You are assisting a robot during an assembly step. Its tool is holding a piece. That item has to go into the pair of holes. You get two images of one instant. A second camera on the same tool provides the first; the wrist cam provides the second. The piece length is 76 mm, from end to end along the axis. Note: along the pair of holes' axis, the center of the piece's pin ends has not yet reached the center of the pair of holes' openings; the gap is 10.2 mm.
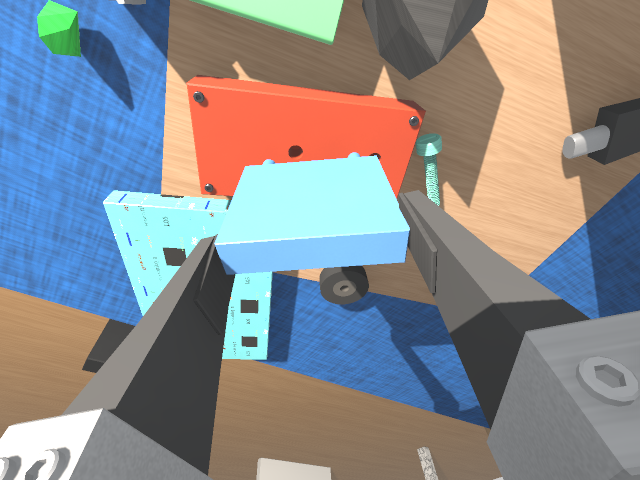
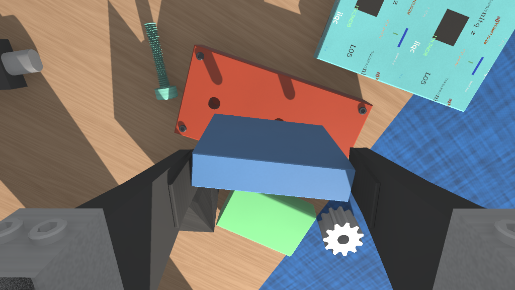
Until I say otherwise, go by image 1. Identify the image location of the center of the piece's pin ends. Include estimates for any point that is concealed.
(311, 161)

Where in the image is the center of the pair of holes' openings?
(335, 156)

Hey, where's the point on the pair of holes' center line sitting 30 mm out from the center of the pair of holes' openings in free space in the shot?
(342, 180)

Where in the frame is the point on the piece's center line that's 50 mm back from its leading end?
(312, 211)

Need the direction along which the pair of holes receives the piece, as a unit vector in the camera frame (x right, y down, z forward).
[-0.06, -0.62, 0.78]

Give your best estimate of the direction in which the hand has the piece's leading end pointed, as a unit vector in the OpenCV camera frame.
[-0.02, -0.61, 0.79]

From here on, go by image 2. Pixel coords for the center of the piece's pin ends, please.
(266, 123)

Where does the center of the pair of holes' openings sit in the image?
(246, 113)

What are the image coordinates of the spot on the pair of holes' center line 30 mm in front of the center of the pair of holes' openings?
(242, 126)

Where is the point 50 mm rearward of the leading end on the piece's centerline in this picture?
(269, 153)

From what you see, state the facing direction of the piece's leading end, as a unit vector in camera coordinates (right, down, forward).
[0.00, -0.35, 0.94]

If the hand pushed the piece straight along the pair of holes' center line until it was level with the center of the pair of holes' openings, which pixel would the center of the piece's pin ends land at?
(266, 119)

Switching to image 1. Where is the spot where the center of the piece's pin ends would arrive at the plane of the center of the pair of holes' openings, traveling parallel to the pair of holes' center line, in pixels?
(310, 154)

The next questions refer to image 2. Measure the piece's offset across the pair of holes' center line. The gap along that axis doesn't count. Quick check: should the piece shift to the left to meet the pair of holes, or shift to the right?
It should shift to the left.

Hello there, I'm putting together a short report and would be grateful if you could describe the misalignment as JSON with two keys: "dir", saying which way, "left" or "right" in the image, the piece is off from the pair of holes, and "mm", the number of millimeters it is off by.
{"dir": "right", "mm": 14}

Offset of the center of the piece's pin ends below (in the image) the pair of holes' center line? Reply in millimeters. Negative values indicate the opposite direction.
+4

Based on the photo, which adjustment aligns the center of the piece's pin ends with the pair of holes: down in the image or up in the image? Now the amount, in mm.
Up, 4 mm

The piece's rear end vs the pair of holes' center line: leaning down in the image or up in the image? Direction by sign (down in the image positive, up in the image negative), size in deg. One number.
+1

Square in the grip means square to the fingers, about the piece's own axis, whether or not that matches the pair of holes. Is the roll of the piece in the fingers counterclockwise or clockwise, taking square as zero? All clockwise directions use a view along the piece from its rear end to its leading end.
Clockwise

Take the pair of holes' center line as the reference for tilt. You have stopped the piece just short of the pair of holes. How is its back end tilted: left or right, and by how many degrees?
Right, 2°

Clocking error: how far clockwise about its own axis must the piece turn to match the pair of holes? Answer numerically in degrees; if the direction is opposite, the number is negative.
+11

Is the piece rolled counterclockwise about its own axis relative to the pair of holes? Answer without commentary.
Yes

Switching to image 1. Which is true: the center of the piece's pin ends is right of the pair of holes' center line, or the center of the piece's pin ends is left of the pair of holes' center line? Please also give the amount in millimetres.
Left, 14 mm
